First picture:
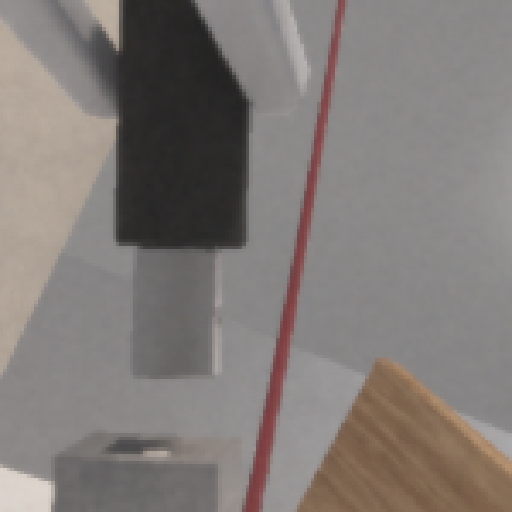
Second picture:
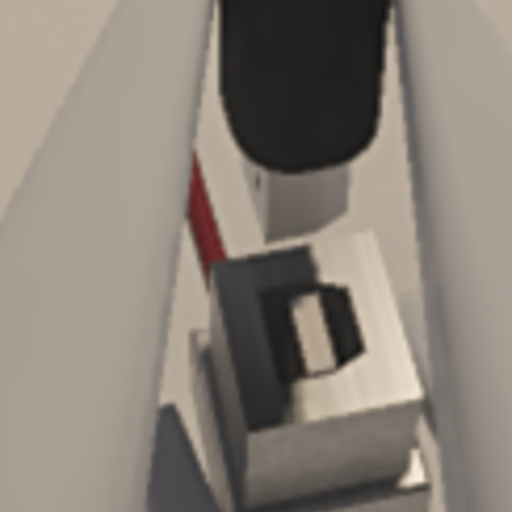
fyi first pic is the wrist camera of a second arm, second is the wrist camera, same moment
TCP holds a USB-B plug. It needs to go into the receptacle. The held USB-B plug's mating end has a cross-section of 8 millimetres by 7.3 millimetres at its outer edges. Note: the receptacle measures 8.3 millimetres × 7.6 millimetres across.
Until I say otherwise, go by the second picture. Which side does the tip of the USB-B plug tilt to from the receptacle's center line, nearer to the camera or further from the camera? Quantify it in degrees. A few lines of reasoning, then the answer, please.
If it were straight, the USB-B plug would be seen about 32° from end-on
It's seen about 34° from end-on
Its rear end leans 34 - 32 = 2° further from the camera, so its tip points nearer to the camera
=> nearer, 2°
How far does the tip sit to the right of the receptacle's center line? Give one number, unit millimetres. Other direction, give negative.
-2.1
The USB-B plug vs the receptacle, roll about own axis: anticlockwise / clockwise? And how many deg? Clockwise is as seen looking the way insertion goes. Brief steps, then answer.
Across its tip, its midline runs from (252, 204) to (337, 185)
Matched to the receptacle, that would run from (252, 203) to (338, 187)
So it's rolled about 2° anticlockwise
=> anticlockwise, 2°
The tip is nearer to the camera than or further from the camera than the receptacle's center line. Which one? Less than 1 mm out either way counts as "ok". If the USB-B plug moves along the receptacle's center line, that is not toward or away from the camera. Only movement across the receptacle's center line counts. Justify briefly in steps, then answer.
The second picture: tip at (295, 195), receptacle at (312, 327)
The first picture: tip at (176, 376), receptacle at (152, 447)
Let g be the gap along the axis, d the offset away from the second picture's camera, and s the offset to the right in the second picture
s ≈ -2.1 mm
In the second picture it looks 10.1 mm out along the axis: 0.47 g + 0.88 d + 0.01 s = 10.1
In the first picture it looks 6.7 mm out along the axis: 0.99 g + 0.14 d - 0.07 s = 6.7
Solving: g = 5.4 mm, d = 8.6 mm
=> further
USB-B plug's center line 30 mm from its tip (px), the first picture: (186, 52)
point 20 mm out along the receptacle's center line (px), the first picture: (156, 218)
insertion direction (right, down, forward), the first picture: [-0.02, 1.00, 0.07]
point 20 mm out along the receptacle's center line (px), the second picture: (322, 191)
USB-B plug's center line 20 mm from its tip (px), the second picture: (301, 42)
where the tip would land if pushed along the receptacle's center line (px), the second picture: (293, 230)
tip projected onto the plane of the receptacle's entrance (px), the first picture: (175, 433)
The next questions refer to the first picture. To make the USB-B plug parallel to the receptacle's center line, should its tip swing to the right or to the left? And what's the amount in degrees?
0°
